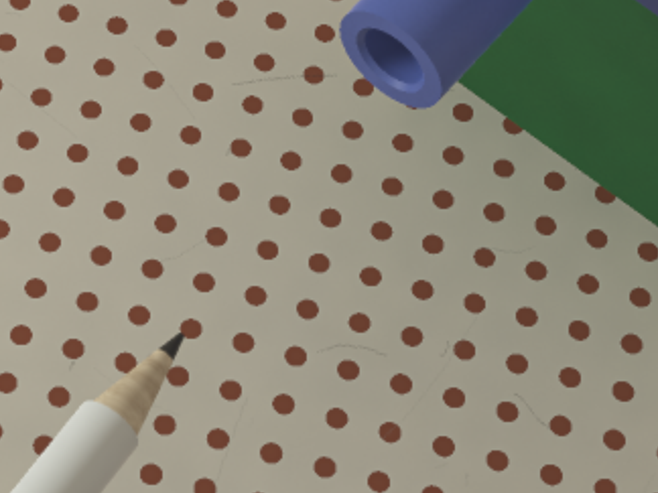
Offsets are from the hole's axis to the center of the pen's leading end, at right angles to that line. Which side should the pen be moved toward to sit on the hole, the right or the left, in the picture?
left

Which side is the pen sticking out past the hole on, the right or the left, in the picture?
right

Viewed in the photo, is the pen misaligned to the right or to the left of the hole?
Right

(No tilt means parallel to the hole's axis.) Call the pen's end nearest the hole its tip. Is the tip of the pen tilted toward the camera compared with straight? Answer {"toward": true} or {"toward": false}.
{"toward": false}

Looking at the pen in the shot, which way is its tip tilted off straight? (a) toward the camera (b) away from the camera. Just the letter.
b

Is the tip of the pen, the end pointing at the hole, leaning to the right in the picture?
No

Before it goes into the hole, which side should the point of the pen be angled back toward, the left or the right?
It should be angled back toward the right.

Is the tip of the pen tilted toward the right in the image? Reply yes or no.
no

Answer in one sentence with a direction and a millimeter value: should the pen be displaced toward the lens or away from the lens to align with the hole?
It should be displaced 9.9 mm away from the lens.

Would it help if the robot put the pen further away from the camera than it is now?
Yes
